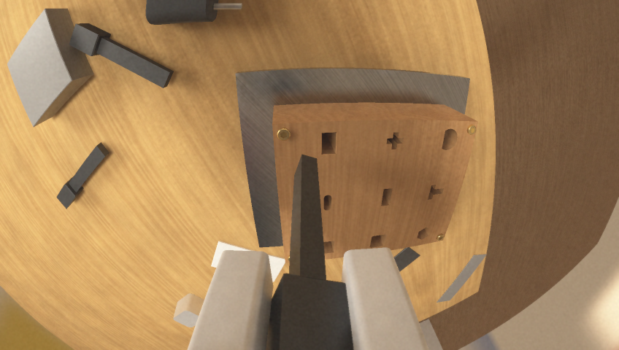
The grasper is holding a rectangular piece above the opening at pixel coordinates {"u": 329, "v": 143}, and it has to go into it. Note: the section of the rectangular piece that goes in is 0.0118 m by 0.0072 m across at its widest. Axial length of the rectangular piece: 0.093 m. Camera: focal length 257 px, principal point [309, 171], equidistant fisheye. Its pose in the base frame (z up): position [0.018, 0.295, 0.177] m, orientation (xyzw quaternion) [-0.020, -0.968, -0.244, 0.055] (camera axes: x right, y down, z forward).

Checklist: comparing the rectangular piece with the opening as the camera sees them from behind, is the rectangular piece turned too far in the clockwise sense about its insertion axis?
Yes
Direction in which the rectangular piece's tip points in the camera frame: [-0.02, -0.53, 0.85]
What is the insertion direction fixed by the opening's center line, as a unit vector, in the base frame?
[0.00, 0.00, -1.00]
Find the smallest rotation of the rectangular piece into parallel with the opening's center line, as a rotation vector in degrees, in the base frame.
[4, -6, 0]
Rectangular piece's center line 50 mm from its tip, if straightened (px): [322, 243]
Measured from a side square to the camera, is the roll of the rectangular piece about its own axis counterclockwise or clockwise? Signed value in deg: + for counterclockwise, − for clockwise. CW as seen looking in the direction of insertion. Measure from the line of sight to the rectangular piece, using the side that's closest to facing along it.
-18
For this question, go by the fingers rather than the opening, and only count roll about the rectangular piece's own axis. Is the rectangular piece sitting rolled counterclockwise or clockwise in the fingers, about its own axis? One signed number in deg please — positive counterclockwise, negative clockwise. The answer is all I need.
-19
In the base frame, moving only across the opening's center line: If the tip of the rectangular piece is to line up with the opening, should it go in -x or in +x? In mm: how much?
-x, 15 mm
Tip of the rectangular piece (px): [305, 166]
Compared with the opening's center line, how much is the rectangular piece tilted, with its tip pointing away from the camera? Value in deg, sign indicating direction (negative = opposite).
-2
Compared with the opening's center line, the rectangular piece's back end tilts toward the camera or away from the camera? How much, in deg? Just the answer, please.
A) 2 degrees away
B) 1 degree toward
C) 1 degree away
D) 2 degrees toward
A
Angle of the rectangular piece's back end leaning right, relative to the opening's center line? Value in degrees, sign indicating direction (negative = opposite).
-7
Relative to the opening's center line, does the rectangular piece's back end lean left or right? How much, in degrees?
Left, 7 degrees
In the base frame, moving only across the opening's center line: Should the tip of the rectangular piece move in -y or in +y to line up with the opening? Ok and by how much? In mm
-y, 2 mm
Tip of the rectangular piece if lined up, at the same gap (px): [337, 161]
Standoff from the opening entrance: 22 mm
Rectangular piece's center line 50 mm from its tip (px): [305, 251]
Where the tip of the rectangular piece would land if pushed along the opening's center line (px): [301, 148]
